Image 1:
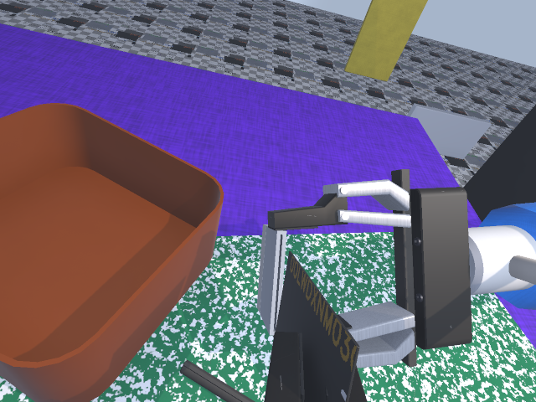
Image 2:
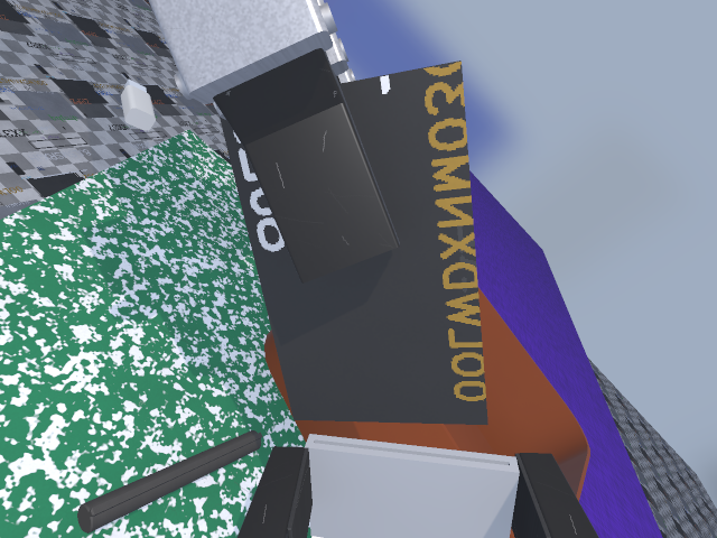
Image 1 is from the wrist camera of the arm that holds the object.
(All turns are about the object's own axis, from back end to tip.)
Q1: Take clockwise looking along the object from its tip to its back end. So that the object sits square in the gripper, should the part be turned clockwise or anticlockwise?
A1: clockwise
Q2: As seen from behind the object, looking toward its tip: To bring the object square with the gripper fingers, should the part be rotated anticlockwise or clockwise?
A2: anticlockwise
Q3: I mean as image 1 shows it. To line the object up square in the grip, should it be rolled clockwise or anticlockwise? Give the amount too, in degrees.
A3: 9° anticlockwise
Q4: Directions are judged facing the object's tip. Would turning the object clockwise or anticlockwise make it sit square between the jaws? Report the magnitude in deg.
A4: 9° clockwise
